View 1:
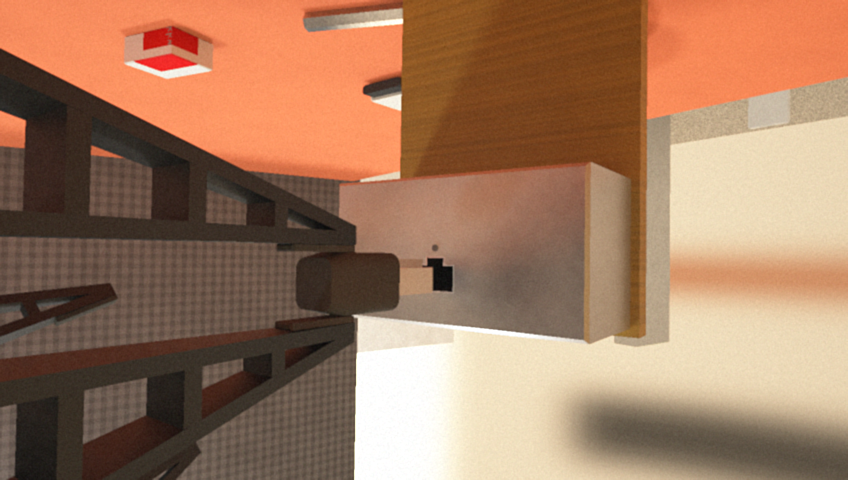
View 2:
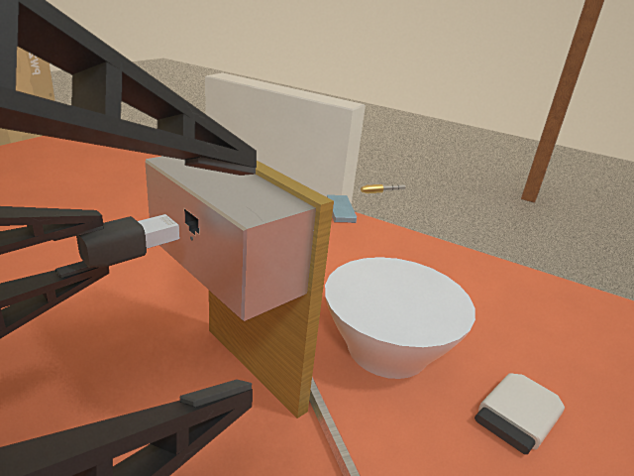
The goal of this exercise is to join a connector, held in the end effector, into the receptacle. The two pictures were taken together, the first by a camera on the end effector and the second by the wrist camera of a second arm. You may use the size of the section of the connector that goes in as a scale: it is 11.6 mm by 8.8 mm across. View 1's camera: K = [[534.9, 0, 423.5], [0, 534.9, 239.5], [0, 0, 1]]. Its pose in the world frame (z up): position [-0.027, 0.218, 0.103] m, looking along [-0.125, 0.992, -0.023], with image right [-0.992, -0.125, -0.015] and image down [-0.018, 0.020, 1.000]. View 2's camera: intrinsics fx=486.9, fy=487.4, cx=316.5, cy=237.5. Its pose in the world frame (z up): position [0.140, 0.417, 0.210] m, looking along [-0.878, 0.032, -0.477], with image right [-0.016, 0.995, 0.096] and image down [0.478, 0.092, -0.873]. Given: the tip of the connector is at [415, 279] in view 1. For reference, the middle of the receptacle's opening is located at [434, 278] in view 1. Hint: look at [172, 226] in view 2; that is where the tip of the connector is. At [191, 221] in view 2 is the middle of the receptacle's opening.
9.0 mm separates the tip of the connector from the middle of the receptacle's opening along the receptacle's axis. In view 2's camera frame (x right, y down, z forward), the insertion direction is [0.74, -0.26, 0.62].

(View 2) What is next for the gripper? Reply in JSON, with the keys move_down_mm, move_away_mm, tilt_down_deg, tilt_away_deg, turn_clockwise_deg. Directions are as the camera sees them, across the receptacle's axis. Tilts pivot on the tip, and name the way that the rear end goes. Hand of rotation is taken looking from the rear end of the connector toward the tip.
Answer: {"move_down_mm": -0.1, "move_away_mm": 0.1, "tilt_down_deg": 0, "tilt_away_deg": 0, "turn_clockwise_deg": 0}
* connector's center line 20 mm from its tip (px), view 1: [365, 281]
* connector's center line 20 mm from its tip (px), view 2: [126, 238]
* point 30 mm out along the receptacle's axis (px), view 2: [124, 239]
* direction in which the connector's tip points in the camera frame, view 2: [0.74, -0.26, 0.62]
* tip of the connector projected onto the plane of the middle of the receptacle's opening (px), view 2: [191, 221]
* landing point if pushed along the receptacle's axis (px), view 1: [434, 278]
